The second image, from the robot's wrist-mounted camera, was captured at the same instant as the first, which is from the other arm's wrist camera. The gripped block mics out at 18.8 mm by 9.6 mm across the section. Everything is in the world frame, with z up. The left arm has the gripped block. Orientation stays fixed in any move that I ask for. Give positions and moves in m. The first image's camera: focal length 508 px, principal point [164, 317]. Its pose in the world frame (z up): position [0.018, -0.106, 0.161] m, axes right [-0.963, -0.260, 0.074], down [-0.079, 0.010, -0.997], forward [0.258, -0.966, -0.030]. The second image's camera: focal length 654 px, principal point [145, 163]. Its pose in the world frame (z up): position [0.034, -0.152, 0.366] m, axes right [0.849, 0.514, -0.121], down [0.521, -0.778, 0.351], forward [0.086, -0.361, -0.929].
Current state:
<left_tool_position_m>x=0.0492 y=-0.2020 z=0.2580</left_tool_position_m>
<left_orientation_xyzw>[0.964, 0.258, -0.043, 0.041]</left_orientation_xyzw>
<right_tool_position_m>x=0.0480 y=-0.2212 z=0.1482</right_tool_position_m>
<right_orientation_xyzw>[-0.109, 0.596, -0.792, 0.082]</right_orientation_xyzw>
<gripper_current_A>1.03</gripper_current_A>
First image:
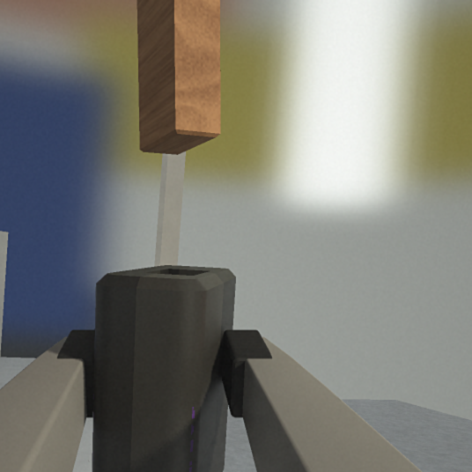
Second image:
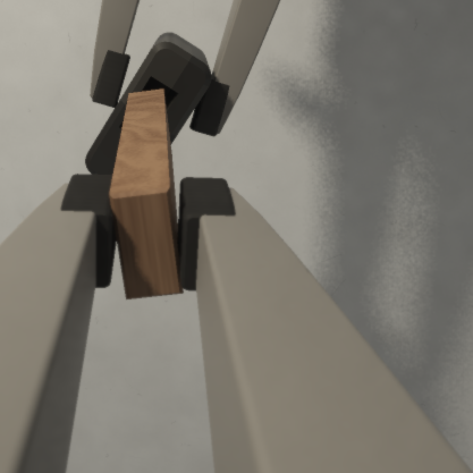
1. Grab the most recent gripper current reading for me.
1.03 A

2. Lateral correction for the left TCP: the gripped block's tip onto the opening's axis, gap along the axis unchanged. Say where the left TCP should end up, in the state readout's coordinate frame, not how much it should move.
x=0.0479 y=-0.2038 z=0.2582
